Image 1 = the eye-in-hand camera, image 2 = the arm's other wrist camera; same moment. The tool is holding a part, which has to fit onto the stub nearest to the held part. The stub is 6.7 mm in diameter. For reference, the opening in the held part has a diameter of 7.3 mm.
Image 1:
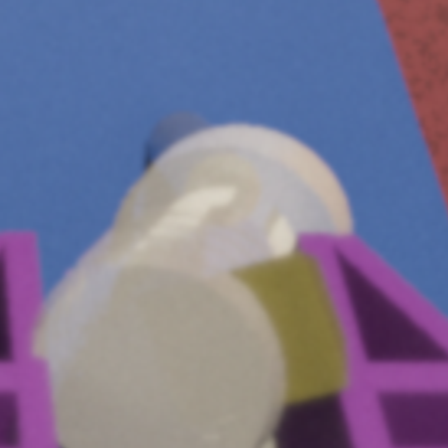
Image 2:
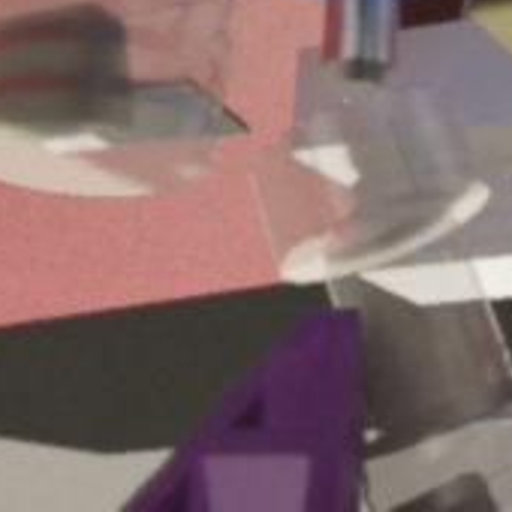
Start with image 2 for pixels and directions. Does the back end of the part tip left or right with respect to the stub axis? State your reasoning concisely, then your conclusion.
Leading end at (352, 136)
20 mm back along its center line: (435, 370)
If it were straight, that would be at (339, 389)
The difference has a component of 95.2 px right
At about 12.91 px/mm, that's 95.2 / 12.91 = 7.4 mm
Its back end leans asin(7.4 / 20) = 22° that way, so its leading end points left
Final answer: right
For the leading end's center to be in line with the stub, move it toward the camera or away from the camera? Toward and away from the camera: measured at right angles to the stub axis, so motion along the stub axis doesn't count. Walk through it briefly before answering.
Image 2: leading end at (352, 136), stub at (358, 88)
Image 1: leading end at (240, 230), stub at (226, 195)
Let g be the gap along the axis, d the offset away from image 2's camera, and s the offset to the right in image 2
s ≈ -0.3 mm
In image 2 it looks 4.0 mm out along the axis: 0.94 g + 0.34 d = 4.0
In image 1 it looks 3.0 mm out along the axis: 0.34 g - 0.63 d - 0.7 s = 3.0
Solving: g = 4.9 mm, d = -1.8 mm
Final answer: away
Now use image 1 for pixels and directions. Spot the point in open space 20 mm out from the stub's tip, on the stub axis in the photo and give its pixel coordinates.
(287, 263)
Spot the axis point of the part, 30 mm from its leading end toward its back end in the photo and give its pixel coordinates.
(171, 342)
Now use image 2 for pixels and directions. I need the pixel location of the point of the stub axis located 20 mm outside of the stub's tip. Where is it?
(345, 328)
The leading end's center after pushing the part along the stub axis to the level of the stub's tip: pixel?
(355, 80)
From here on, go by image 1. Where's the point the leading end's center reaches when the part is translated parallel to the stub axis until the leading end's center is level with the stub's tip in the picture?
(227, 215)
